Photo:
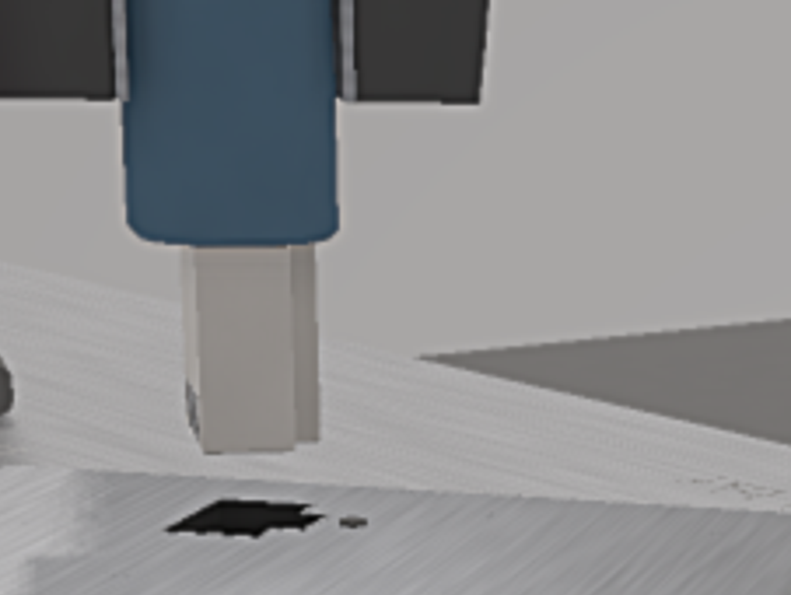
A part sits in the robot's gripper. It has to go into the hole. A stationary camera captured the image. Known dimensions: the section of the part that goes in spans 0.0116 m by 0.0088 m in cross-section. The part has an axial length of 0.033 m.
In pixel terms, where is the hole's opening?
[239, 517]
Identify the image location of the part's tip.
[240, 438]
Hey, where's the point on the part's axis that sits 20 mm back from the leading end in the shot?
[230, 163]
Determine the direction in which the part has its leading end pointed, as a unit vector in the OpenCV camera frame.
[-0.04, 0.95, 0.30]
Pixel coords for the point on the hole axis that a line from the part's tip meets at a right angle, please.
[236, 440]
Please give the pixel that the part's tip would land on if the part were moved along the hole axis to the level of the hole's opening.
[243, 515]
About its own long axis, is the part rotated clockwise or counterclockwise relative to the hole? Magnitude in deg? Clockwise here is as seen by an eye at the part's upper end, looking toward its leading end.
26° counterclockwise
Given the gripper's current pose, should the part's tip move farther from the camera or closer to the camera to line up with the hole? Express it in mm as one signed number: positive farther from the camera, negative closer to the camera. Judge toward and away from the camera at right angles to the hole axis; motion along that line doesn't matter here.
-1
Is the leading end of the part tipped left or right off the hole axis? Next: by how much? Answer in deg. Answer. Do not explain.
0°
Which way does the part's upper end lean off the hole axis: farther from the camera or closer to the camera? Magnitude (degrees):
0°
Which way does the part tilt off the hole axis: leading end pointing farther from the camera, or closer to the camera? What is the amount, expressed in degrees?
0°
